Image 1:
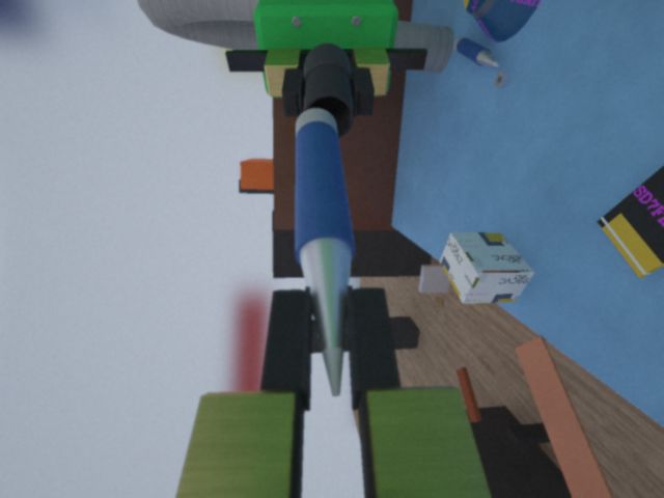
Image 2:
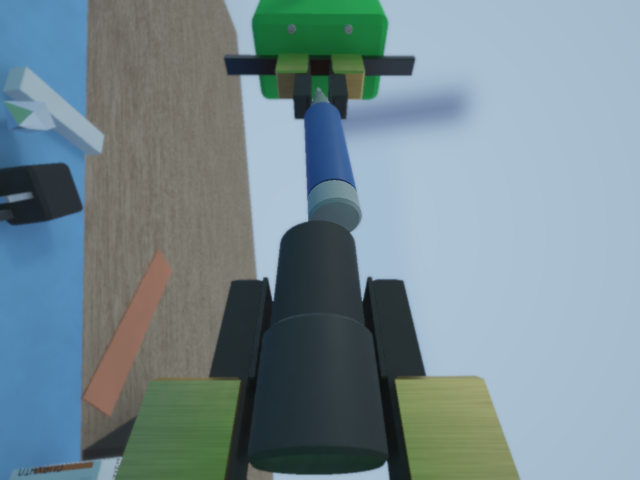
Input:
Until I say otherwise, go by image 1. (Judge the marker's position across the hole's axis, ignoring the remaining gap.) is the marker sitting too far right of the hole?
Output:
no
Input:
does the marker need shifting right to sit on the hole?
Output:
yes
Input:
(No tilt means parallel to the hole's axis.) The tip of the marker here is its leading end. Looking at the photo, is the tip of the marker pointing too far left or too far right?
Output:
It's pointing too far left.
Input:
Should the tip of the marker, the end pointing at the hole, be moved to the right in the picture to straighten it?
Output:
Yes
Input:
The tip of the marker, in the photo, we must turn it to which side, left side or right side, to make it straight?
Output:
right
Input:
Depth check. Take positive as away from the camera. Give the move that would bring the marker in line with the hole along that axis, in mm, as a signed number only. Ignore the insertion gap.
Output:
+1.7
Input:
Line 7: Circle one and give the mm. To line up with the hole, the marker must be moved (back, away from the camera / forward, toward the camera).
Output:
Back, away from the camera, 1.7 mm
